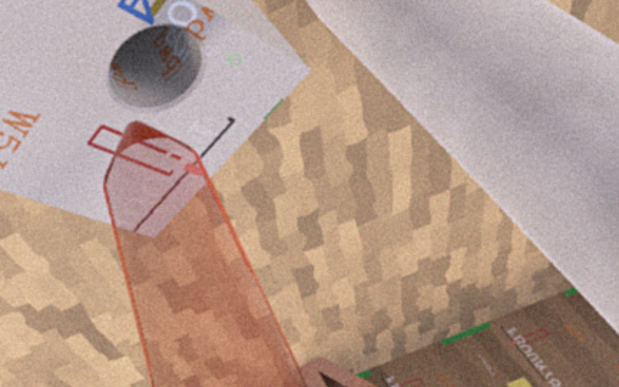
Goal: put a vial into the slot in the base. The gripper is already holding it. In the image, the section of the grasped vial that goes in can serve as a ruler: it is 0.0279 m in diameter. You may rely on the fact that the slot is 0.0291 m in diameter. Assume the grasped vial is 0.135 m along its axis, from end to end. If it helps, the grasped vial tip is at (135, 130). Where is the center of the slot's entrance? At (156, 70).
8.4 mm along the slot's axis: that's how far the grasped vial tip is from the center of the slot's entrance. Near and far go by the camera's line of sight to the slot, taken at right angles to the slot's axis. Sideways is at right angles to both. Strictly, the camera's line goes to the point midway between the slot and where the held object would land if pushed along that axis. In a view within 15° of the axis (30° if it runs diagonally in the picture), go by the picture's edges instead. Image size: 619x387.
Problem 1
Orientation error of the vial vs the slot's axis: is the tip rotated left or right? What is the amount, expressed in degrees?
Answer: Right, 2 deg

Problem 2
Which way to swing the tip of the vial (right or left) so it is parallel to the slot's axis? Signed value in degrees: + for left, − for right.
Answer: 2

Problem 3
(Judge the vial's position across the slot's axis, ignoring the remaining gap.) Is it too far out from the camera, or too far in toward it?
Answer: Too far out from the camera, 10.3 mm.

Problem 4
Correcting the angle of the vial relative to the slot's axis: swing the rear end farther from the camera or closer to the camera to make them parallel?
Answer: Farther

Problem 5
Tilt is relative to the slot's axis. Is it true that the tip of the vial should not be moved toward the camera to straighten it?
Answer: No
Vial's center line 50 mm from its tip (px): (176, 244)
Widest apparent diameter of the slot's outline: 98 px
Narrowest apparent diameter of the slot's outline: 77 px
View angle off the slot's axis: 38 deg
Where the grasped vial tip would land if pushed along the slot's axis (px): (128, 113)
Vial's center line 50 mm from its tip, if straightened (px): (189, 255)
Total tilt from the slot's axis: 7 deg
